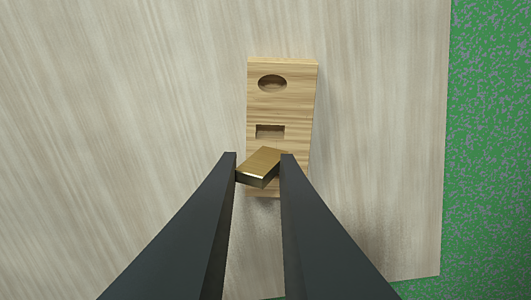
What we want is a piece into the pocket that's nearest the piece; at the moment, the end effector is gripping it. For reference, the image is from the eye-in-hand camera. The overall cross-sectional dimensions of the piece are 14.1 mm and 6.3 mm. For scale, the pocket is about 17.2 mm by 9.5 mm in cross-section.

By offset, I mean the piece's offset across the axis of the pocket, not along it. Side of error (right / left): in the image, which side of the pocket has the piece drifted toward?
Right
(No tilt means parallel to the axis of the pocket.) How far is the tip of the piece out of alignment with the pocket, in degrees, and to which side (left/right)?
26 degrees, right
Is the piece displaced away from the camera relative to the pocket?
No
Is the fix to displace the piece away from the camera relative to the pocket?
Yes
